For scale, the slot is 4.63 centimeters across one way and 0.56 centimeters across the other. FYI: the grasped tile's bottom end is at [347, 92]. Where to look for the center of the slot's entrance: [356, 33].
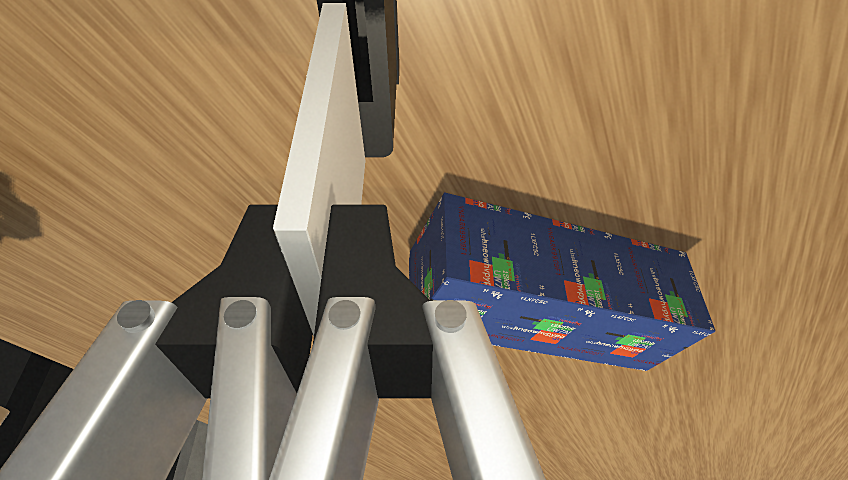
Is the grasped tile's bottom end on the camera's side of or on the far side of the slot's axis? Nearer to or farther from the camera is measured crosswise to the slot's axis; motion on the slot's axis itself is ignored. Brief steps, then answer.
Leading end at [347, 92], slot at [356, 33]
Gap along the axis ≈ 27.5 mm
Pushed straight in, it lands at [356, 30]
Its miss has a component of 3.5 px towards the camera
Scale that way ≈ 3.29 px/mm
Offset = 3.5 / 3.29 = 1.1 mm
So: camera's side
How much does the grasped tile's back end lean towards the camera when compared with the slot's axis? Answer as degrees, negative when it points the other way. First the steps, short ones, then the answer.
Leading end at [347, 92]
50 mm back along its center line: [323, 263]
If it were straight, that would be at [323, 262]
The difference has a component of 0.6 px away from the camera
At about 3.03 px/mm, that's 0.6 / 3.03 = 0.2 mm
Its back end leans asin(0.2 / 50) = 0° that way
So: 0
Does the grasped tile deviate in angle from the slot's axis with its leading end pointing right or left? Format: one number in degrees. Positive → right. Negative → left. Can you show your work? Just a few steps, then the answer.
Leading end at [347, 92]
50 mm back along its center line: [323, 263]
If it were straight, that would be at [323, 262]
The difference has a component of 0.3 px right
At about 5.5 px/mm, that's 0.3 / 5.5 = 0.1 mm
Its back end leans asin(0.1 / 50) = 0° that way
So: 0
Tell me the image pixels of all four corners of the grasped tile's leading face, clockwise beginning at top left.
[323, 2], [345, 2], [365, 160], [348, 160]
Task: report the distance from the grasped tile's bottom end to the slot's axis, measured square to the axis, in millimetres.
1.1 mm
